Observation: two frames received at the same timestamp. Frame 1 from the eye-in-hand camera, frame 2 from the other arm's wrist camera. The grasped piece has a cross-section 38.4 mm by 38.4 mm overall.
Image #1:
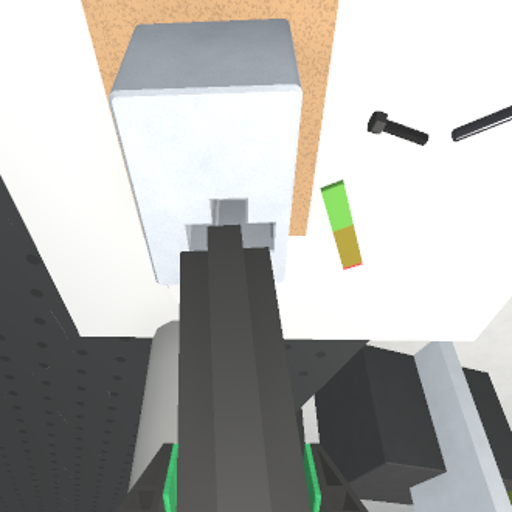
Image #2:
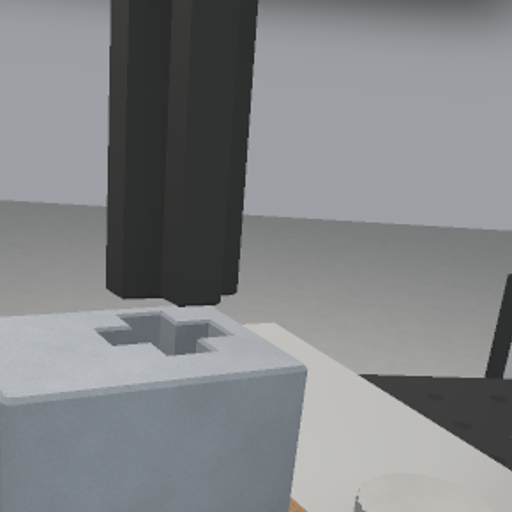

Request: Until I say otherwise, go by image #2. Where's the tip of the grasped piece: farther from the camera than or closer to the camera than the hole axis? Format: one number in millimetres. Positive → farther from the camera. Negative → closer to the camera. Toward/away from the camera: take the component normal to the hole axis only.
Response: -1.3
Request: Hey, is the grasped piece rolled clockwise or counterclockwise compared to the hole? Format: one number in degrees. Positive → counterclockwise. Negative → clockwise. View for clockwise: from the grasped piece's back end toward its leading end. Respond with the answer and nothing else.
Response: -1
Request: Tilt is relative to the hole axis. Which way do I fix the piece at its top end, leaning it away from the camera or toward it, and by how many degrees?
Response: Toward the camera, 4°
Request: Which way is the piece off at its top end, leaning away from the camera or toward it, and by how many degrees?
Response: Away from the camera, 4°
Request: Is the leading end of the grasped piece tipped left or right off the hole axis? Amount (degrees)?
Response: right, 1°
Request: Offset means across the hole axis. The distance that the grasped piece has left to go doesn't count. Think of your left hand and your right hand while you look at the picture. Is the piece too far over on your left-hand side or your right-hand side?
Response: It's too far over on the right-hand side.
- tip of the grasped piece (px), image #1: (225, 259)
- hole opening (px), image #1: (229, 239)
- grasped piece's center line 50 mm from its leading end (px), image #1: (231, 350)
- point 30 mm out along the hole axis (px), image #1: (228, 285)
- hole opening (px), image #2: (164, 331)
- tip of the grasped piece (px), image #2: (172, 293)
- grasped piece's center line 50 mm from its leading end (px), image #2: (179, 122)
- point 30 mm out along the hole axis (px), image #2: (170, 237)
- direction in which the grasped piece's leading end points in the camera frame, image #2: [-0.06, 0.94, 0.33]
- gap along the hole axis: 13.0 mm
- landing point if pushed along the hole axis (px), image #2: (169, 333)
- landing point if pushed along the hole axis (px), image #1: (225, 240)
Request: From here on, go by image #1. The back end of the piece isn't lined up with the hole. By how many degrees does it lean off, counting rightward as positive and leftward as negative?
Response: +4°
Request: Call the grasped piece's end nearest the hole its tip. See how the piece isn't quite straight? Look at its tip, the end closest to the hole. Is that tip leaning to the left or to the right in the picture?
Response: Left
